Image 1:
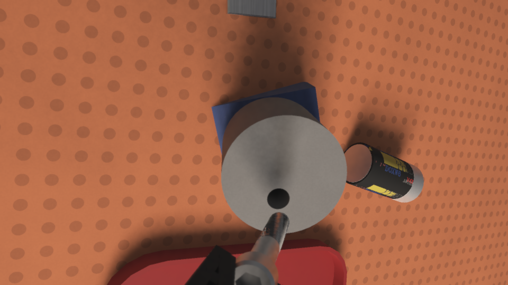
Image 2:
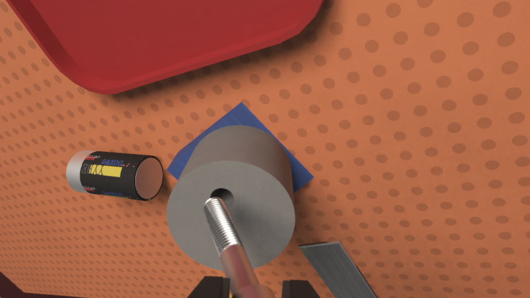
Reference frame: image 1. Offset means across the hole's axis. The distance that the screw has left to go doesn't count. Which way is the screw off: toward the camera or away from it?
Away from the camera, 3.3 mm.

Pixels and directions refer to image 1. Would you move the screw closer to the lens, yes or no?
Yes

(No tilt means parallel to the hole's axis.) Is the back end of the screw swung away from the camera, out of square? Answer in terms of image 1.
No

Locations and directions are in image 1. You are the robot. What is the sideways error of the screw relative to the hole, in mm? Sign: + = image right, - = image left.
-2.2 mm

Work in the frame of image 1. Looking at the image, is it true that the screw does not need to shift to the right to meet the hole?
No

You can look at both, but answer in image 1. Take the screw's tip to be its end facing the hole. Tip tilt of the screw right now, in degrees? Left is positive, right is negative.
-12°

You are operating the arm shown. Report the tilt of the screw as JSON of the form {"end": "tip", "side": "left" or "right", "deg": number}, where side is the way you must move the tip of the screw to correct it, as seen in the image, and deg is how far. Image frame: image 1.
{"end": "tip", "side": "left", "deg": 12}
